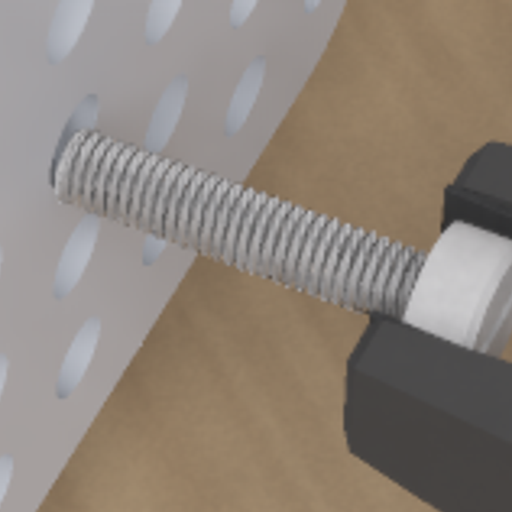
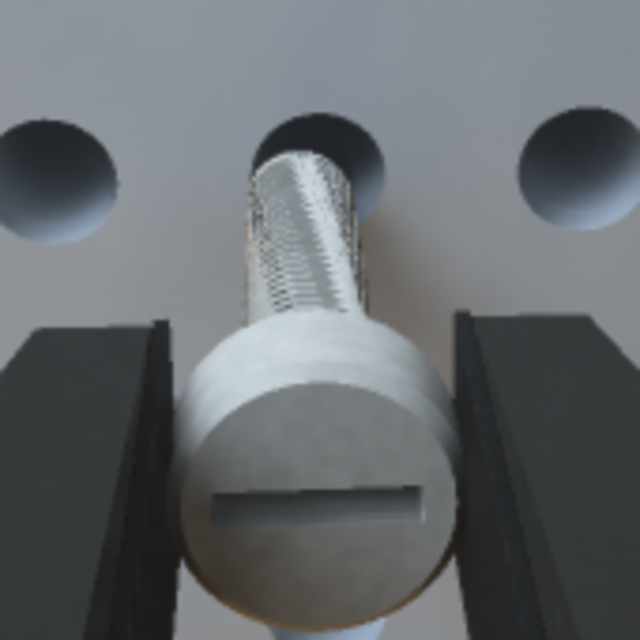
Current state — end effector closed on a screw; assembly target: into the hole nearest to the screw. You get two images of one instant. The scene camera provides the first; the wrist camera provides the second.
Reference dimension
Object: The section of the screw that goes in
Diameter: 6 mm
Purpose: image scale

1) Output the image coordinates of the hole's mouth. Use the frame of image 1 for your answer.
[74, 141]
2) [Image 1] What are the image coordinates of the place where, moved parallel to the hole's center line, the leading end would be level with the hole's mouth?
[67, 162]
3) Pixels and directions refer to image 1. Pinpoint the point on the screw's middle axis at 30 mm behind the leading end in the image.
[441, 301]
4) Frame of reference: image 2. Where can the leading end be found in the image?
[299, 200]
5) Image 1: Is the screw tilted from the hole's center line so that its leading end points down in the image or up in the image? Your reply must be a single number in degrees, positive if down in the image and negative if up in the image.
3
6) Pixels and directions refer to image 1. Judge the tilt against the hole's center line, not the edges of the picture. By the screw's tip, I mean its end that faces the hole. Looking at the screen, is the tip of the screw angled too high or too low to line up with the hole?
Too low
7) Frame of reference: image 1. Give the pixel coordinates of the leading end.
[72, 164]
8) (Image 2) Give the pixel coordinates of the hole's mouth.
[318, 176]
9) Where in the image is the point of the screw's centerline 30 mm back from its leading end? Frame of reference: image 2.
[315, 452]
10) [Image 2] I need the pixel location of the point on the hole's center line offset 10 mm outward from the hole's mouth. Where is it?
[323, 255]
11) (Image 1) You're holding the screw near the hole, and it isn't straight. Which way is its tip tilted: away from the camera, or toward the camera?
away
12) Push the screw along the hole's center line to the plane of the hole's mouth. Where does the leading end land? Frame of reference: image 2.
[299, 197]
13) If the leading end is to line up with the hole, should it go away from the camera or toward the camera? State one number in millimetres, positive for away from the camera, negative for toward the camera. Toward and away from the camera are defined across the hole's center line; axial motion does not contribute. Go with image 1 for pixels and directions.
-0.5
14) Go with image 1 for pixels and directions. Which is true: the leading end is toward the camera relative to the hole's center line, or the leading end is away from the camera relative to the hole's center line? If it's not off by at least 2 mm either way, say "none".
none
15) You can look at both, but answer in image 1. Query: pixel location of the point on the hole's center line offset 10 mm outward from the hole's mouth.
[194, 193]
